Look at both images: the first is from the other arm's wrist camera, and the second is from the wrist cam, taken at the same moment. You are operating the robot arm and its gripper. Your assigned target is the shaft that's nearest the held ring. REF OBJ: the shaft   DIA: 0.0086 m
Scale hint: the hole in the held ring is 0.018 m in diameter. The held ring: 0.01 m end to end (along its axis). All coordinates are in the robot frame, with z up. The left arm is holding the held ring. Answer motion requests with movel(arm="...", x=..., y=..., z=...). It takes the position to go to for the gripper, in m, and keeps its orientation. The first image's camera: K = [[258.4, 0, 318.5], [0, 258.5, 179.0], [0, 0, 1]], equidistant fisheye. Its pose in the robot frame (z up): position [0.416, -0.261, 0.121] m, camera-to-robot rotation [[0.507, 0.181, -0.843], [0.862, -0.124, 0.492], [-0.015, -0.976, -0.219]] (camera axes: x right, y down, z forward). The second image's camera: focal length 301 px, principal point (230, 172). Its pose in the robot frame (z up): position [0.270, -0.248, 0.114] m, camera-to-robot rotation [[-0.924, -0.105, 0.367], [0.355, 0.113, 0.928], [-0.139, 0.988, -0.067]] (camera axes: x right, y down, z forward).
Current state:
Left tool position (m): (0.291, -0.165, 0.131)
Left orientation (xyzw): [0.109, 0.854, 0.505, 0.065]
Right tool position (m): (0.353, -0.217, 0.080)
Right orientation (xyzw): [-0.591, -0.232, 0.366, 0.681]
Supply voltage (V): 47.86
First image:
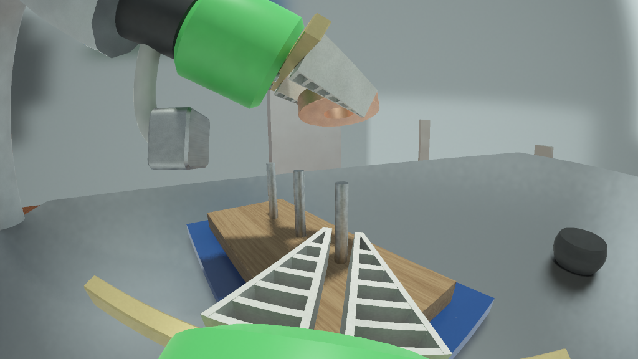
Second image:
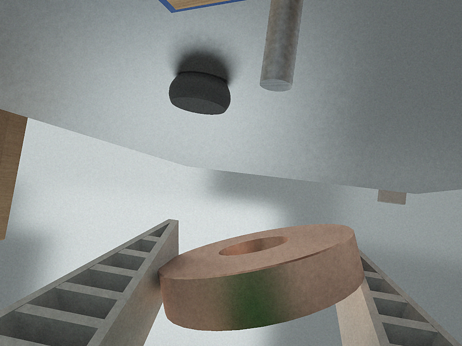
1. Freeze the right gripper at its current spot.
movel(arm="right", x=0.353, y=-0.217, z=0.080)
